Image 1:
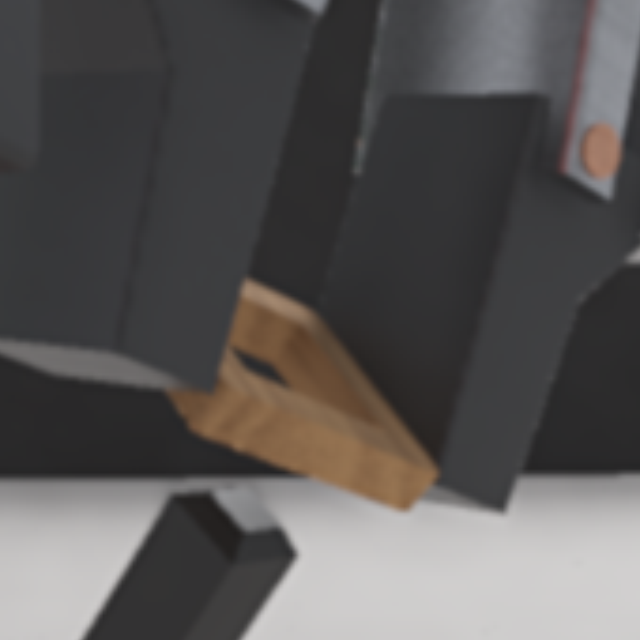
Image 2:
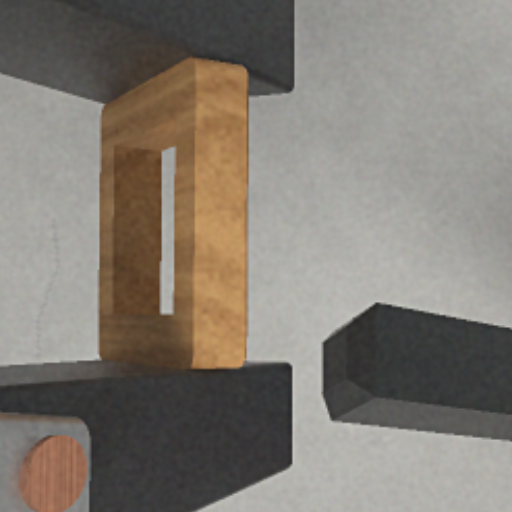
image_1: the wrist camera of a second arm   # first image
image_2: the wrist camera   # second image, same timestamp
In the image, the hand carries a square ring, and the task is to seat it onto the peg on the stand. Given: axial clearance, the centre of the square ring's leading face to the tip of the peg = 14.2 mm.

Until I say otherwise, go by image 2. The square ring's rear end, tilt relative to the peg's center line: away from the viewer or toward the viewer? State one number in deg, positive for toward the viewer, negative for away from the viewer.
6
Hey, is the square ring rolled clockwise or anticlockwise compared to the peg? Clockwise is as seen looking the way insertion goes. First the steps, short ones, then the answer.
Across its leading end, its midline runs from (190, 362) to (193, 91)
Matched to the peg, that would run from (207, 356) to (177, 105)
So it's rolled about 18° clockwise
So: clockwise
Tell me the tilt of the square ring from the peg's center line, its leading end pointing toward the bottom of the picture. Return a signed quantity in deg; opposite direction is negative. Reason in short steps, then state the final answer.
Leading end at (192, 226)
10 mm back along its center line: (73, 219)
If it were straight, that would be at (72, 200)
The difference has a component of 18.7 px toward the bottom of the picture
At about 12.01 px/mm, that's 18.7 / 12.01 = 1.6 mm
Its rear end leans asin(1.6 / 10) = 9° that way, so its leading end points toward the top of the picture
So: -9
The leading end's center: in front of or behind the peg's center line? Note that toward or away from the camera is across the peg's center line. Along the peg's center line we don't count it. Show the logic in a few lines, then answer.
Image 2: leading end at (192, 226), peg at (334, 359)
Image 1: leading end at (244, 388), peg at (246, 508)
Let g be the gap along the axis, d the offset away from image 2's camera, and s the offset downward in image 2
s ≈ -9.7 mm
In image 2 it looks 14.3 mm out along the axis: 0.91 g + 0.41 d + 0.02 s = 14.3
In image 1 it looks 8.1 mm out along the axis: 0.87 g - 0.39 d + 0.29 s = 8.1
Solving: g = 14.2 mm, d = 3.8 mm
So: behind
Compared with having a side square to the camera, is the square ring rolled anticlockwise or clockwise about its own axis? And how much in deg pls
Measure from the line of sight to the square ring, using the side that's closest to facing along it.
6° anticlockwise
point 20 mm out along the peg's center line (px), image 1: (359, 334)
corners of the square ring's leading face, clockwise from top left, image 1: (72, 255), (286, 351), (411, 518), (192, 433)
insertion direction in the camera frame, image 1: [-0.53, 0.69, 0.48]
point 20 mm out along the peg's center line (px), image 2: (111, 326)
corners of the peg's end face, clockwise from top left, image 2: (322, 342), (347, 325), (346, 379), (321, 393)
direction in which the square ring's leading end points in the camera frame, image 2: [0.77, 0.02, 0.63]
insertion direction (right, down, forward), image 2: [0.81, 0.18, 0.56]
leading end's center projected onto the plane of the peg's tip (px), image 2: (336, 257)
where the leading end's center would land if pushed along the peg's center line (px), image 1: (164, 516)
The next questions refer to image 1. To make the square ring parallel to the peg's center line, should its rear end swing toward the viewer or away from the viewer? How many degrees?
10° toward
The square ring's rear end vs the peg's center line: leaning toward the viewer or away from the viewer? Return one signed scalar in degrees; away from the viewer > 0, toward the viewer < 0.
10
